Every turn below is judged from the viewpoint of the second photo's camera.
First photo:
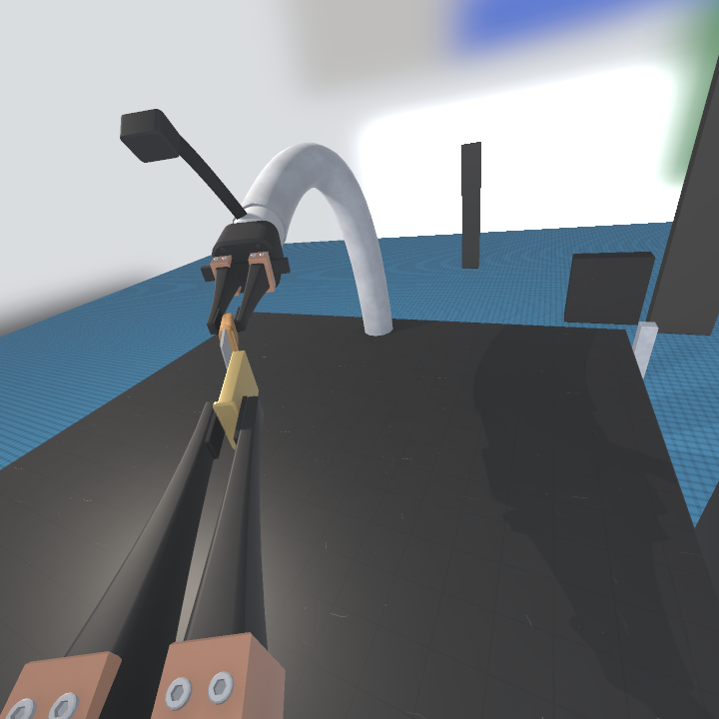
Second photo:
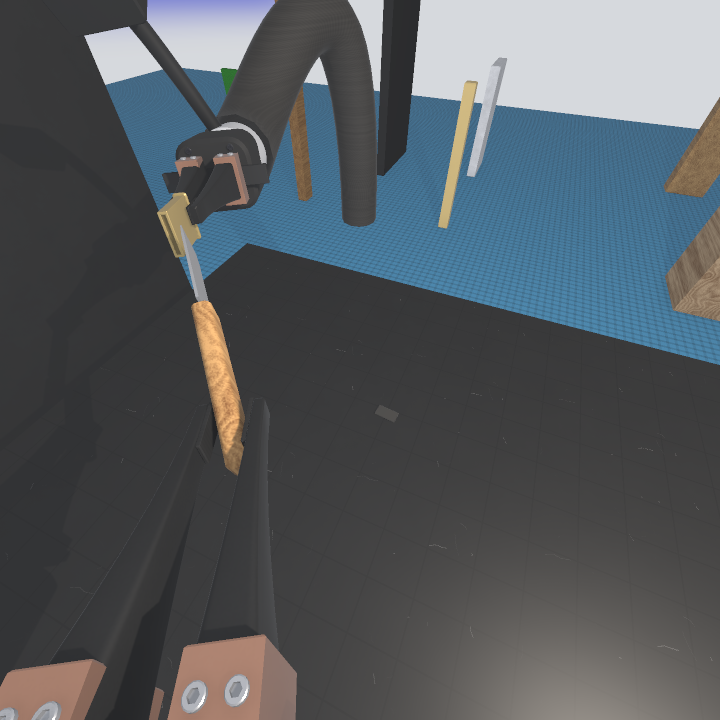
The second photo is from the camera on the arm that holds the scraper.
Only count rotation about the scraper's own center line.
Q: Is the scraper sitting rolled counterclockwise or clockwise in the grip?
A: Clockwise
